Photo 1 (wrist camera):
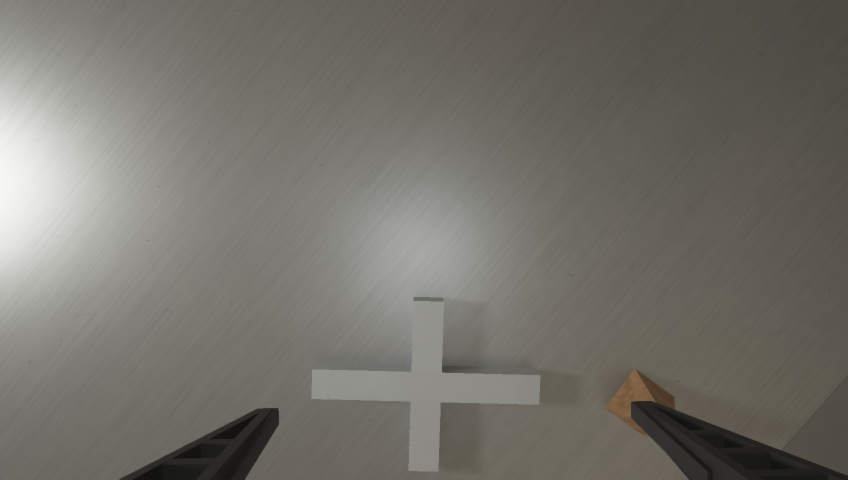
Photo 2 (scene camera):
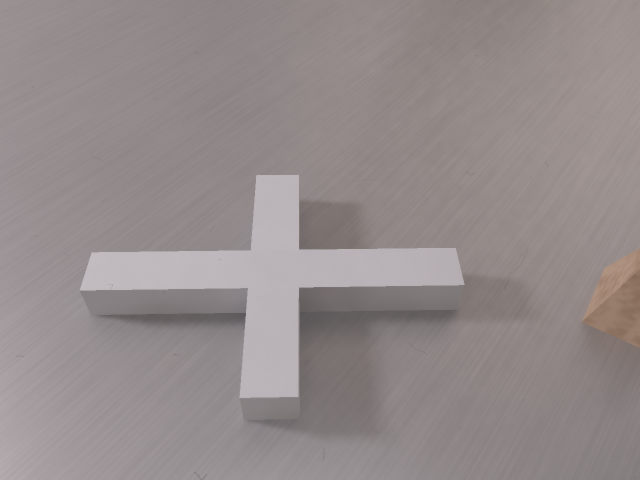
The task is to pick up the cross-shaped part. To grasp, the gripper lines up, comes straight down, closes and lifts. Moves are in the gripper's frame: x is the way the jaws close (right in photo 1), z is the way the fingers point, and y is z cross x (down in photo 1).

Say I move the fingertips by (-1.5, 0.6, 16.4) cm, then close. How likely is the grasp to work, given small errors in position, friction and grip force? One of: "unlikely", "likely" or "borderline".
borderline

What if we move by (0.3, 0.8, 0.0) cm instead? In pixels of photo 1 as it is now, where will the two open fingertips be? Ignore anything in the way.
(289, 445) and (639, 438)

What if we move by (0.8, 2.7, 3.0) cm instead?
(327, 462) and (618, 456)
